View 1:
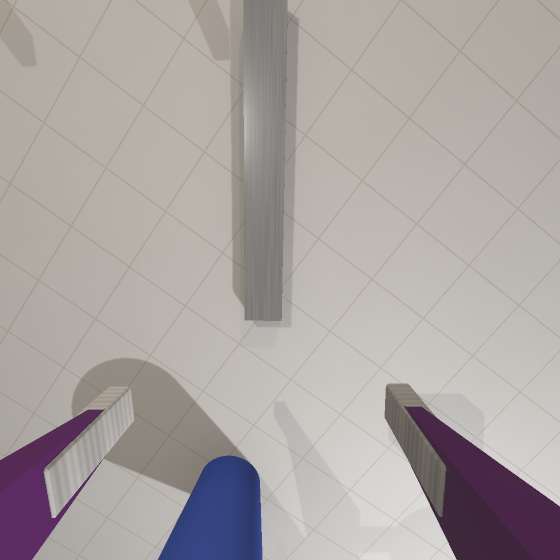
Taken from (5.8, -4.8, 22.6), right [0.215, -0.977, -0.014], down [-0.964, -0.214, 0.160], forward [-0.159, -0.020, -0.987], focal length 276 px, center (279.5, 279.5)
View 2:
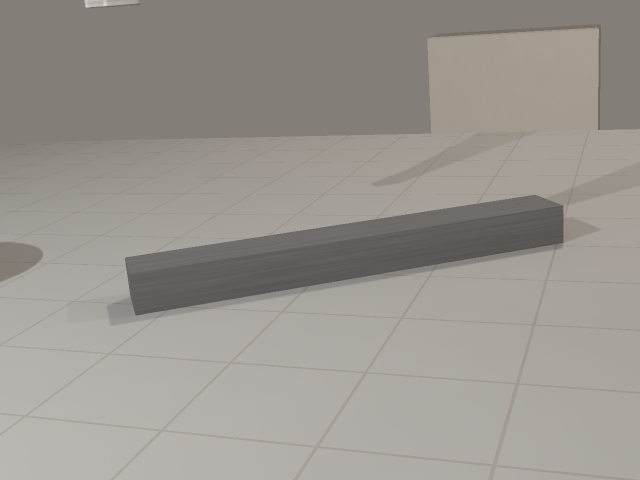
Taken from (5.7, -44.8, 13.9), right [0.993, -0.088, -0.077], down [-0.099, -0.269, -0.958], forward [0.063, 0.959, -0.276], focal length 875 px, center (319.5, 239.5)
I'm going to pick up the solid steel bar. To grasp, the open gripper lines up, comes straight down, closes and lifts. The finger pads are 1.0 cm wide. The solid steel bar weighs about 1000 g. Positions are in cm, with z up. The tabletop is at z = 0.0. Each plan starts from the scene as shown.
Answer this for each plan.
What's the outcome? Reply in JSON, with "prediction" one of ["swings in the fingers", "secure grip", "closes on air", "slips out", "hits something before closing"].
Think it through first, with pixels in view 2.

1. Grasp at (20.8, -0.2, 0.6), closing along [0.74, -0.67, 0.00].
Open fingertips: (471, 218) and (624, 234)
Their height above the table: 0.6 cm
Way in: clear.
The fingers overlap it by 1.4 cm from their tips.
They meet a corner or a slope.
That's too steep for friction to hold.
Answer: {"prediction": "slips out"}

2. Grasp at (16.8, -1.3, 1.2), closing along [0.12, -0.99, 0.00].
Open fingertips: (446, 209) and (509, 249)
Their height above the table: 1.2 cm
Way in: clear.
The fingers overlap it by 0.8 cm from their tips.
Width at the pads: 2.9 cm
Once gripped, the pads press on it head-on.
Weight: about 1000 g
Center of mass: (352, 249), 6.8 cm horizontally from the middle of where it's gripped
That's more twist than the pads can resist.
Answer: {"prediction": "swings in the fingers"}
